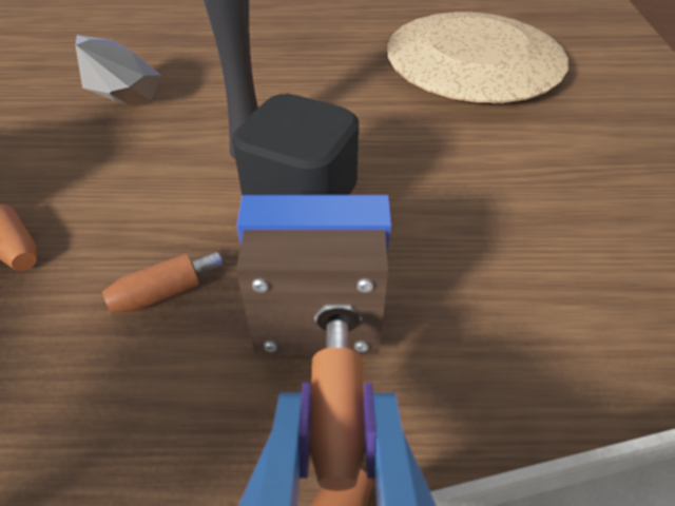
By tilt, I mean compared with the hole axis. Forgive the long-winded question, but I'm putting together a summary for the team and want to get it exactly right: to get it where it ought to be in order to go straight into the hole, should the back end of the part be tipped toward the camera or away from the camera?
Away

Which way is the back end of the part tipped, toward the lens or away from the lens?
Toward the lens

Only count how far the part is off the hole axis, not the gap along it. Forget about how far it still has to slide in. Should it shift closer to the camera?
No

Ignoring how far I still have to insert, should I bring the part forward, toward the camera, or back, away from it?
I should bring it back.
